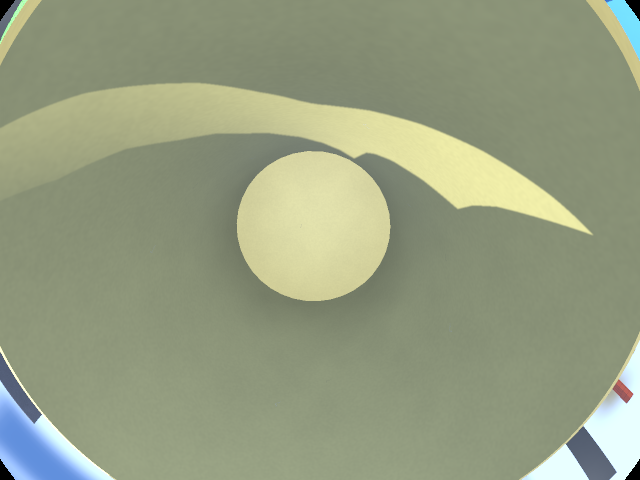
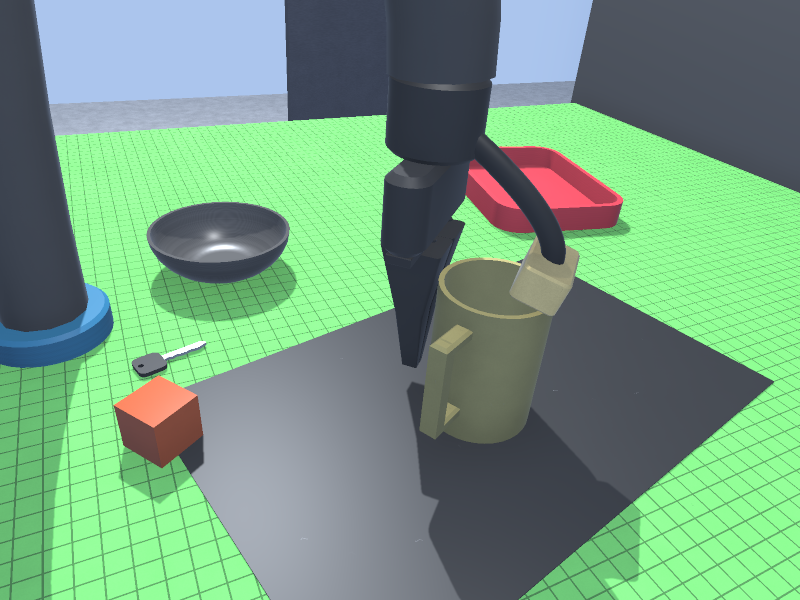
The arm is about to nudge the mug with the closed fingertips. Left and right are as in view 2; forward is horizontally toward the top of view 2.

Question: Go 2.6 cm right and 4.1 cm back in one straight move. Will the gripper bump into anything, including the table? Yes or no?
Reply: Yes
